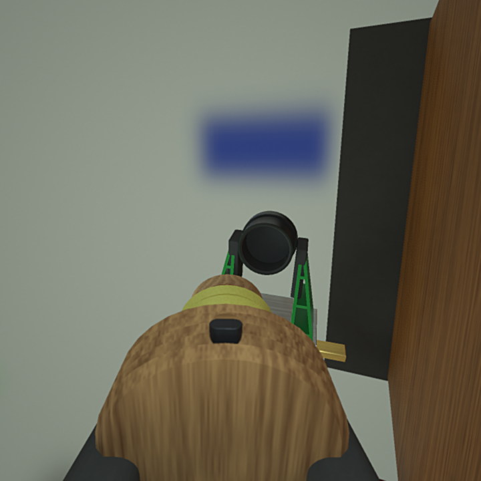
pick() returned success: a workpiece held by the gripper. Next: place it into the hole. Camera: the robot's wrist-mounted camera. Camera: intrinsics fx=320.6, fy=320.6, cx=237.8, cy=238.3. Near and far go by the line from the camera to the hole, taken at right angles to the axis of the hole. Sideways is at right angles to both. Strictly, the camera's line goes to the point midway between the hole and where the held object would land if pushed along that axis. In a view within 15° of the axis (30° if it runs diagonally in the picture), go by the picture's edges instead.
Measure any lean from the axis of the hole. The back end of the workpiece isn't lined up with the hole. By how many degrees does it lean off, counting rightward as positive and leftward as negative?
+13.2°
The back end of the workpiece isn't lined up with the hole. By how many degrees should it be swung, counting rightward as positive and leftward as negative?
-13.2°
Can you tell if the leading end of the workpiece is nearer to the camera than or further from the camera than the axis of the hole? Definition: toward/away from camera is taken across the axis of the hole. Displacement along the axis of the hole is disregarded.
nearer
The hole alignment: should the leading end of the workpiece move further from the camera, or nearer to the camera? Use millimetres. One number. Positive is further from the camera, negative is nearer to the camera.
1.0
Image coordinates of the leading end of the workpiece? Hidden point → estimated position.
(226, 305)
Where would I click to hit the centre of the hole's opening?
(264, 249)
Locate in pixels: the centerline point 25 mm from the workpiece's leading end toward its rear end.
(225, 348)
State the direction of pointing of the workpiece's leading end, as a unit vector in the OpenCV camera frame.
[-0.02, -0.33, 0.94]
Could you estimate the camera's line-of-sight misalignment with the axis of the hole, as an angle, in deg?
21.7°
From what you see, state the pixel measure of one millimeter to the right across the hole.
1.7
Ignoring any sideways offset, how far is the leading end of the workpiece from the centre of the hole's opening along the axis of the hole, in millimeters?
71.6 mm
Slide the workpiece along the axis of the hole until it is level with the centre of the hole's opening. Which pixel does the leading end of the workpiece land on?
(257, 244)
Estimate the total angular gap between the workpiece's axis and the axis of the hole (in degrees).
13.9°
